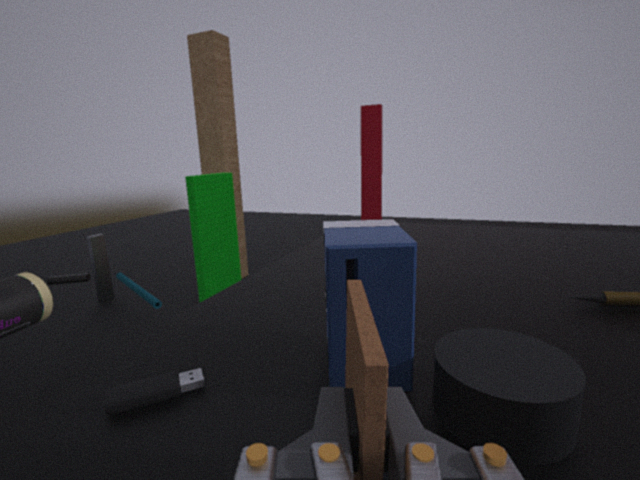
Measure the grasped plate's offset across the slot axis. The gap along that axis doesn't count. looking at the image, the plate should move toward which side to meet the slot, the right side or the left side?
the right side
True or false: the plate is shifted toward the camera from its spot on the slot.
True
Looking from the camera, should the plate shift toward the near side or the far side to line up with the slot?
Far side
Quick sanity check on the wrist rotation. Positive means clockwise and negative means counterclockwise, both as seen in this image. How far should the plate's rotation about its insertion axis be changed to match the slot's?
-1.9°
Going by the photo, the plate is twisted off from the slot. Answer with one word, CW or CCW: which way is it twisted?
CW
